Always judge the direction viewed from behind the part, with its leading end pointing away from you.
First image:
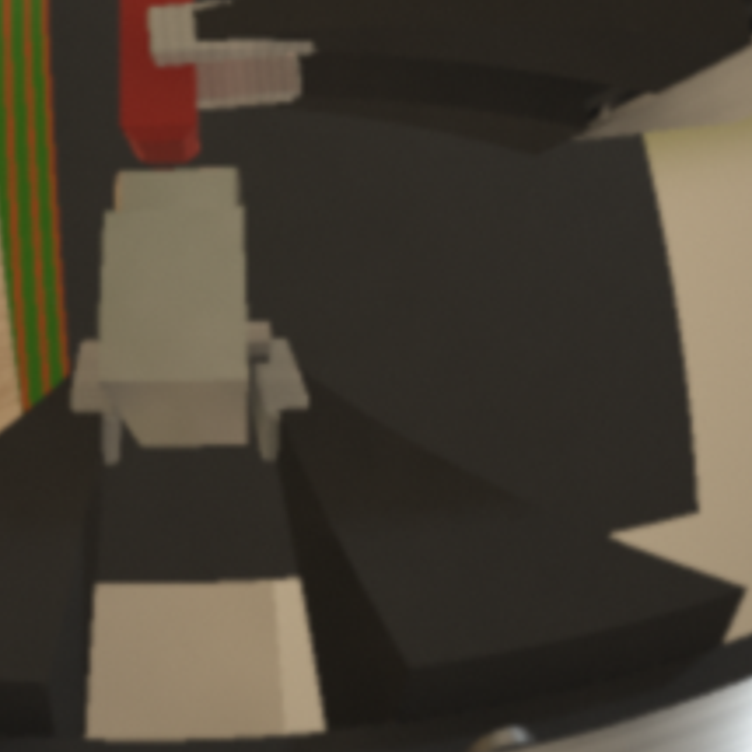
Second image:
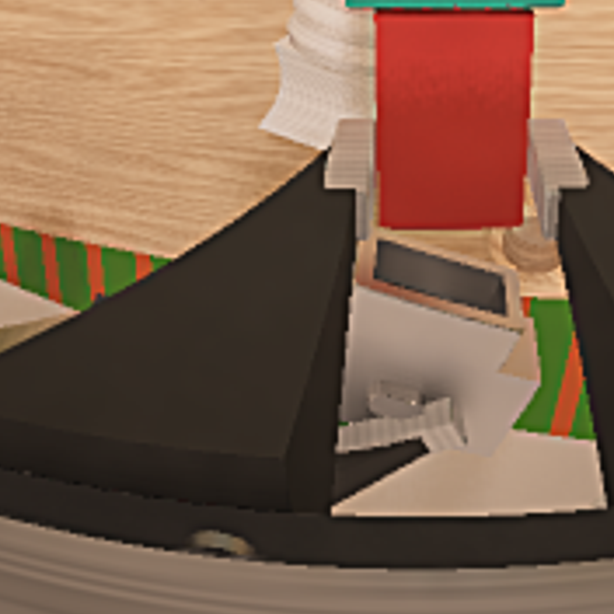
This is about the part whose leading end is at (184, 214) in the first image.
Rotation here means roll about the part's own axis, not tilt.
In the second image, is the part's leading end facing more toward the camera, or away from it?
Toward

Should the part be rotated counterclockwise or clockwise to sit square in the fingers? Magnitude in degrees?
Clockwise, 6°
